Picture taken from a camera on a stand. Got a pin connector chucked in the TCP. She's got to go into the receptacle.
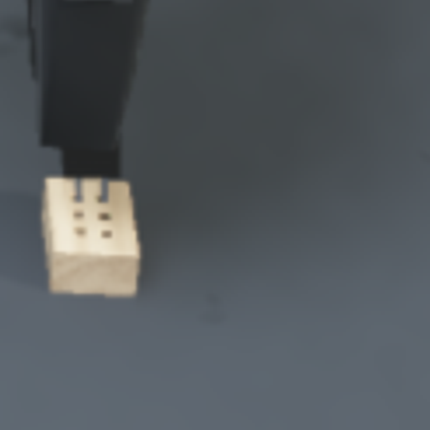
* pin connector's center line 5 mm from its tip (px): [89, 165]
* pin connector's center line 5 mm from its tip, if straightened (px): [91, 165]
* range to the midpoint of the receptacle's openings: 59.6 cm
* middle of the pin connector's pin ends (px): [89, 183]
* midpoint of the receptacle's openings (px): [91, 215]

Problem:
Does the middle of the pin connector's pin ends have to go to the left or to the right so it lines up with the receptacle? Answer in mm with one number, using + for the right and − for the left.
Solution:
1

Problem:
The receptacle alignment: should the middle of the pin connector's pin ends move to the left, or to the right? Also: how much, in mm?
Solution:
1 mm right

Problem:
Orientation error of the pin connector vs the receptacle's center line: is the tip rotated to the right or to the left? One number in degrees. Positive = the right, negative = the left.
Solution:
4.9
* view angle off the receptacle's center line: 46.8 degrees
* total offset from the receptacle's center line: 1 mm
